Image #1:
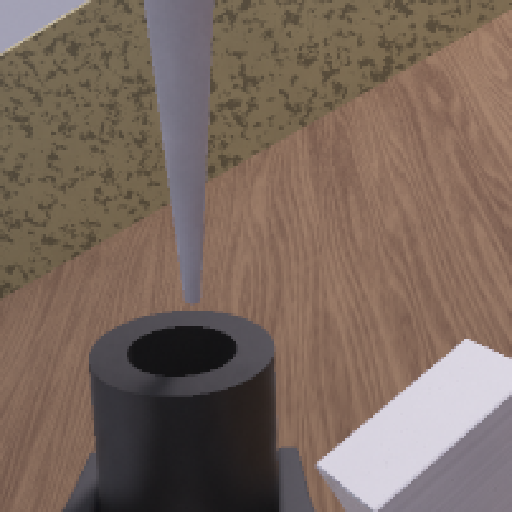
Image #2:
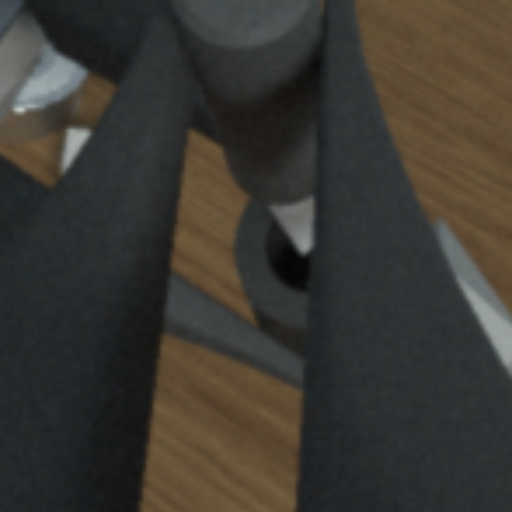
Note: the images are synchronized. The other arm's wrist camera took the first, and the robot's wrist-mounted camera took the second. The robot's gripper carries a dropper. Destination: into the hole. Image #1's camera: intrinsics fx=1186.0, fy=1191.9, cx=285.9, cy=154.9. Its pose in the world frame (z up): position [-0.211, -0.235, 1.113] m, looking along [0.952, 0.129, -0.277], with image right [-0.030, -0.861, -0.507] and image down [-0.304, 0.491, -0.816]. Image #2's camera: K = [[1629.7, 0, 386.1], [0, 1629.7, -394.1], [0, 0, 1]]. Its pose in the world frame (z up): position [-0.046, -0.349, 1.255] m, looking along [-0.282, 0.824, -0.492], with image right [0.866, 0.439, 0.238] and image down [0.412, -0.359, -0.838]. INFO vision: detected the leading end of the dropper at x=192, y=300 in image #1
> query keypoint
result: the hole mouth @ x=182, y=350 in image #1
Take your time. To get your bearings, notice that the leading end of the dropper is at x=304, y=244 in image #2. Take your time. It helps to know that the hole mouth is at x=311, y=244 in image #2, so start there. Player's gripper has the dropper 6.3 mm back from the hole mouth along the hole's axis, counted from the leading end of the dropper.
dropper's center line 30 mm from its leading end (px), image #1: x=181, y=48
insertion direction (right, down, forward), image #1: [0.02, 0.95, 0.30]
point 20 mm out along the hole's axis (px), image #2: x=304, y=209
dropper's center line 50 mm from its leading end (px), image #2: x=281, y=145
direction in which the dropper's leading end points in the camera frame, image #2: [0.01, 0.55, 0.83]
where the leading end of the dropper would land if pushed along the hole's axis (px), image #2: x=306, y=255
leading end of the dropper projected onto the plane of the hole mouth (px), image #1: x=195, y=349
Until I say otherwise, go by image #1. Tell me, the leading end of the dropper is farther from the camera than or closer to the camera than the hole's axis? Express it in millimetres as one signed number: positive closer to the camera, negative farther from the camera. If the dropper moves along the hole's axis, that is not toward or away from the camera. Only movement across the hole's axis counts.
0.0
